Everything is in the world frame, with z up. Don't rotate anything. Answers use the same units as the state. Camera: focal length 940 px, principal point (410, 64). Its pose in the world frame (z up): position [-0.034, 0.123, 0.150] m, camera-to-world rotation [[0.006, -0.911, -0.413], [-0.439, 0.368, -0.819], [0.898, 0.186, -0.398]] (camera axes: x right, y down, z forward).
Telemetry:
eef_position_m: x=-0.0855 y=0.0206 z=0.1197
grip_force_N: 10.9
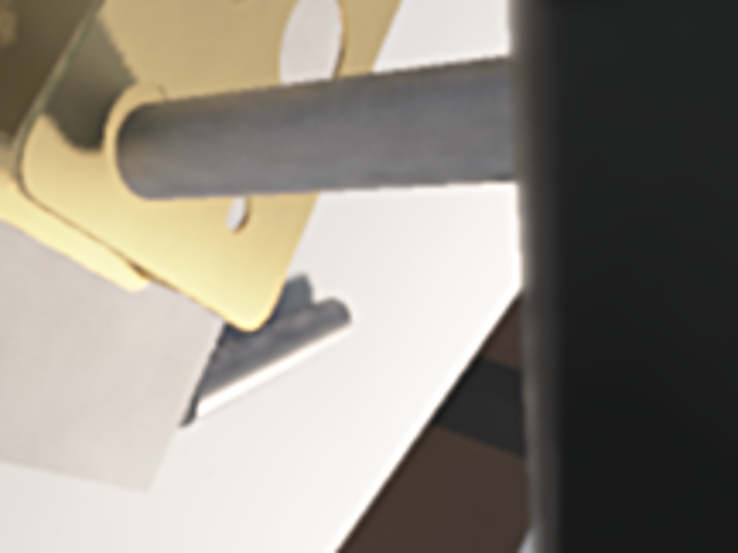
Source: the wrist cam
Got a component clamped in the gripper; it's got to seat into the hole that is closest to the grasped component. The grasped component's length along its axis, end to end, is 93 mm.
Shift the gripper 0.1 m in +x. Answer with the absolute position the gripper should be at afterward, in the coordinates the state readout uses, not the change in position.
x=0.0145 y=0.0206 z=0.1197
